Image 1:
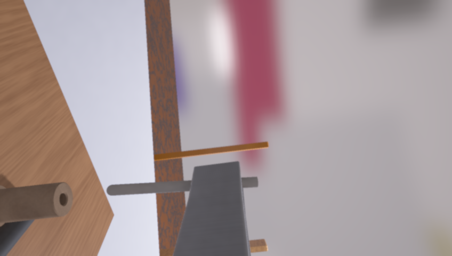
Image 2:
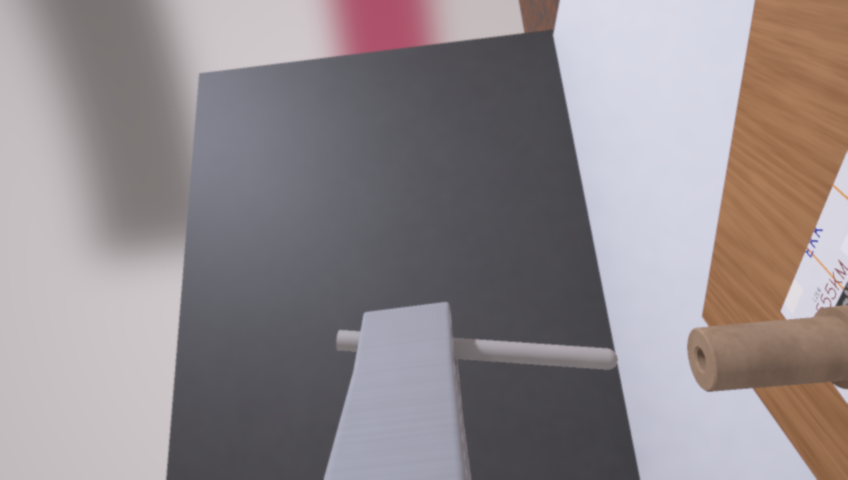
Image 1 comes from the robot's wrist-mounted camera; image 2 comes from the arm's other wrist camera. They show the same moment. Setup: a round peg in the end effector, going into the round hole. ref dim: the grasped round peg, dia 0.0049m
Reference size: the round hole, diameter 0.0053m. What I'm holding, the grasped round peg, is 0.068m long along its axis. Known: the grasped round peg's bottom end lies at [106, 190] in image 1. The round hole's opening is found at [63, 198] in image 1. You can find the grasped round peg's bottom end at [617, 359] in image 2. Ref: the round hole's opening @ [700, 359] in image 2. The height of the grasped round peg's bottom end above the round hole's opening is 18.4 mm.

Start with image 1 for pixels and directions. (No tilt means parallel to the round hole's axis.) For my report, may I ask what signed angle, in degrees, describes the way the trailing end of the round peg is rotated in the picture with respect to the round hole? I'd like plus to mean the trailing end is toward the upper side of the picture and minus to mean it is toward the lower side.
-3.1°

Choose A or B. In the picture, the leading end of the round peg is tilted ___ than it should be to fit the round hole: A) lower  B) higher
B

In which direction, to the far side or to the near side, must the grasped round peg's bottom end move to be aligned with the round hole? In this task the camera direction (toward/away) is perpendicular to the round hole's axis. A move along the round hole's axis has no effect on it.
Near side

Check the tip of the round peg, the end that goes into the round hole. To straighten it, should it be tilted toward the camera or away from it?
Away from it

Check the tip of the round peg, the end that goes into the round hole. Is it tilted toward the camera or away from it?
Toward the camera
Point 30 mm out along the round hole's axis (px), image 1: [130, 191]
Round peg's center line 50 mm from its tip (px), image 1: [218, 184]
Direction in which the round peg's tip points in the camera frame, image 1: [-0.99, 0.04, -0.10]
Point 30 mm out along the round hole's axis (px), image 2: [571, 371]
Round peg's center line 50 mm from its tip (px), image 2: [410, 345]
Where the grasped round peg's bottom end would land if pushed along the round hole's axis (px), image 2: [695, 352]
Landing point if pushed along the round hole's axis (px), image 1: [66, 194]

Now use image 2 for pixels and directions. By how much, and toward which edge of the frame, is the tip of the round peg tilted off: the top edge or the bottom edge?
9.0° toward the bottom edge
